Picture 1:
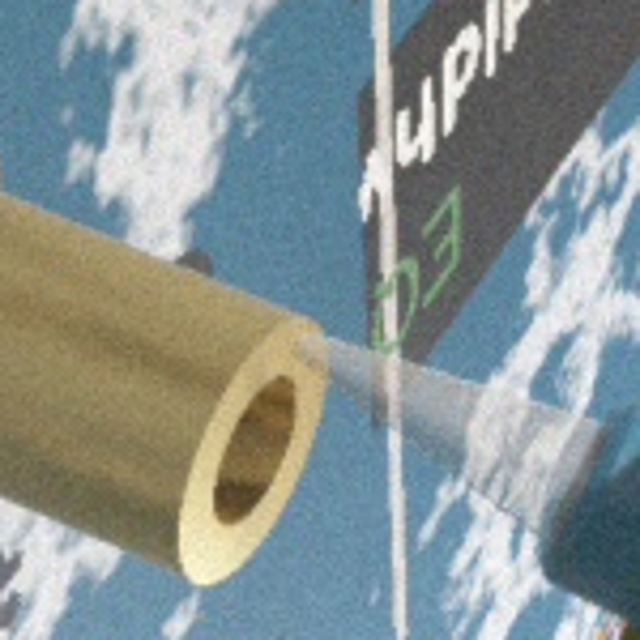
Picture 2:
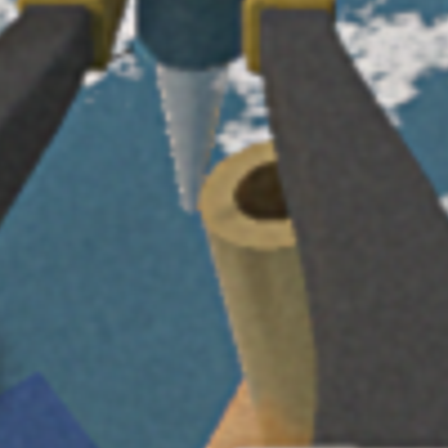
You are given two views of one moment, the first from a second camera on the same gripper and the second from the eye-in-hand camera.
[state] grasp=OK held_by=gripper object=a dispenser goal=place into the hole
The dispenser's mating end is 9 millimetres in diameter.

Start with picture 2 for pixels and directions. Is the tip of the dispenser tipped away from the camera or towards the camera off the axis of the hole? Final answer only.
towards
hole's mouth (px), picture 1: (256,451)
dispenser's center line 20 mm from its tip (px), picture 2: (192,53)
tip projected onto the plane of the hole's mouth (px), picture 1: (262,327)
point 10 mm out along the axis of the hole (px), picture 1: (388,507)
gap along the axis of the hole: 2.6 mm
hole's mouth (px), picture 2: (277,190)
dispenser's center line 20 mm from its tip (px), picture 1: (573,482)
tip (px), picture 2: (191,209)
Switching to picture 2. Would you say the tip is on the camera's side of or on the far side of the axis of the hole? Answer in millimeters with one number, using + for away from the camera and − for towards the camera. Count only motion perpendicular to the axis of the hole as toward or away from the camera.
-2.3
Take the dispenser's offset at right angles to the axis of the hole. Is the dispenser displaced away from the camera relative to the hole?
No
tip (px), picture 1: (298,341)
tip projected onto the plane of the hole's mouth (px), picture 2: (195,224)
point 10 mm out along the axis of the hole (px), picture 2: (264,128)
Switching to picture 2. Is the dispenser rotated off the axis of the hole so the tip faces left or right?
left
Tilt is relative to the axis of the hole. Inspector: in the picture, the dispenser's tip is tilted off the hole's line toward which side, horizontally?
Left
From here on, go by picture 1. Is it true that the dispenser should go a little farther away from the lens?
Yes
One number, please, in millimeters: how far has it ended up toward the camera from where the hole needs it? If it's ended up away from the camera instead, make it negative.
+7.7 mm
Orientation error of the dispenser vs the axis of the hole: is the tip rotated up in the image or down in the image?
up
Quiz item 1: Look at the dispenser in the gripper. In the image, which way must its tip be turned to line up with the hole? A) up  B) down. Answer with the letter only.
B
